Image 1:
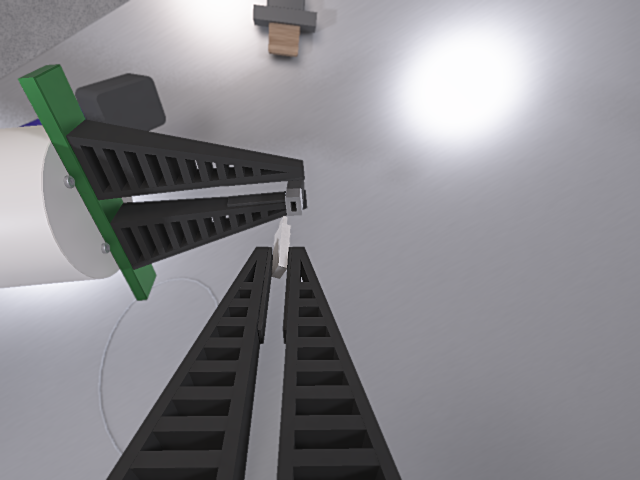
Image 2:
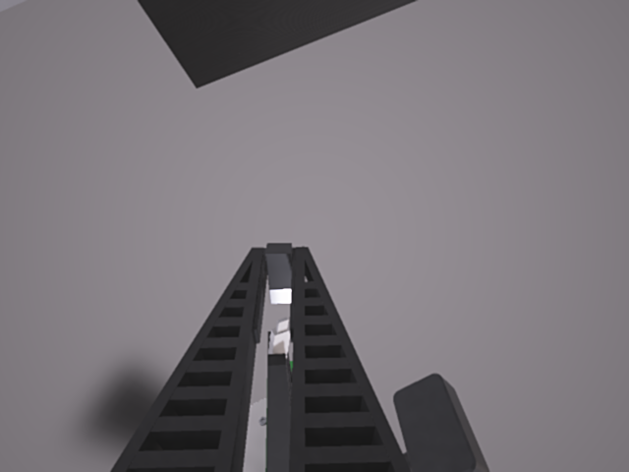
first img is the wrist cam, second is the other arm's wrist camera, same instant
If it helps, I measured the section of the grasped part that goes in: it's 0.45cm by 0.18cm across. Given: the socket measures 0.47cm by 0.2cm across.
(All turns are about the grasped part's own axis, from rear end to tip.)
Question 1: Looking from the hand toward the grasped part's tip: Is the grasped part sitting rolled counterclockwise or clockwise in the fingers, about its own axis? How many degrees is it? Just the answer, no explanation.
26° clockwise
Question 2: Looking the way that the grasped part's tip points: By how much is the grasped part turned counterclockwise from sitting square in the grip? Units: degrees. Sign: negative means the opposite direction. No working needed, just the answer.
-26
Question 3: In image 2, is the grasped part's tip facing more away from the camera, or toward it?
Toward
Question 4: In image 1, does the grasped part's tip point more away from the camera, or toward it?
Away
